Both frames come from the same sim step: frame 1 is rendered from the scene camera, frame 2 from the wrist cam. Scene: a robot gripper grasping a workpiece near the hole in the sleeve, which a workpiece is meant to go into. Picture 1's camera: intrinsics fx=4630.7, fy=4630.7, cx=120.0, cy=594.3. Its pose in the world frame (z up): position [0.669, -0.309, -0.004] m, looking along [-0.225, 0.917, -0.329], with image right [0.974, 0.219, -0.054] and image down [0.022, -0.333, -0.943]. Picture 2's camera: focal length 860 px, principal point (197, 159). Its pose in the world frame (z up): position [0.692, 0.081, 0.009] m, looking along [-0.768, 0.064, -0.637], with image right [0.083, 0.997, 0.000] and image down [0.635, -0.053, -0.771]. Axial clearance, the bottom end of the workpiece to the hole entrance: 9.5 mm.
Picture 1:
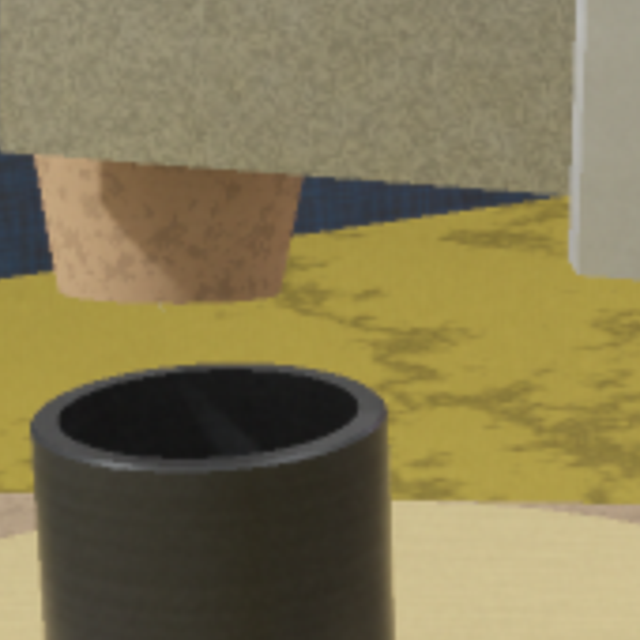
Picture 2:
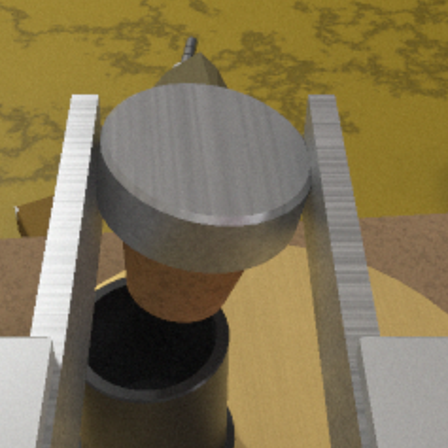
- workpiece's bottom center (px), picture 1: (169, 291)
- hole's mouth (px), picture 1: (208, 412)
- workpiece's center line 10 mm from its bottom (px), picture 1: (170, 181)
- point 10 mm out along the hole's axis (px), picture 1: (202, 305)
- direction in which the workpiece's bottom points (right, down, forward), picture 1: [-0.01, 0.98, 0.18]
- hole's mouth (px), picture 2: (148, 332)
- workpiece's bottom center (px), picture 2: (177, 281)
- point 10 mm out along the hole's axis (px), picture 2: (146, 298)
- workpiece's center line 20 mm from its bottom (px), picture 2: (194, 207)
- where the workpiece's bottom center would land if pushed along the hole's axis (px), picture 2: (178, 313)
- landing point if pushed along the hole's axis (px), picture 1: (174, 391)
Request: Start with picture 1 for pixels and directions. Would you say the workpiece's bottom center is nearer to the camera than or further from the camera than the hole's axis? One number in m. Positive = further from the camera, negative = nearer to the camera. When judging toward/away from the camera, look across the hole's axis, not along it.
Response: 0.0071
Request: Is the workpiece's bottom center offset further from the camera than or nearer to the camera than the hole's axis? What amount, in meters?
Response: 0.0071 m further
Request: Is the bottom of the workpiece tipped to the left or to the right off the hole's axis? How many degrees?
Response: 3° left
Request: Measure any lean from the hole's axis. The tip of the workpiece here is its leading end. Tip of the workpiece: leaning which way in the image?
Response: Left
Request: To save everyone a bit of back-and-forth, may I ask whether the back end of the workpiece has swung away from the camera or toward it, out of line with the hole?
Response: Away
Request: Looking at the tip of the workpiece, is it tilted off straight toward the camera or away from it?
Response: Toward
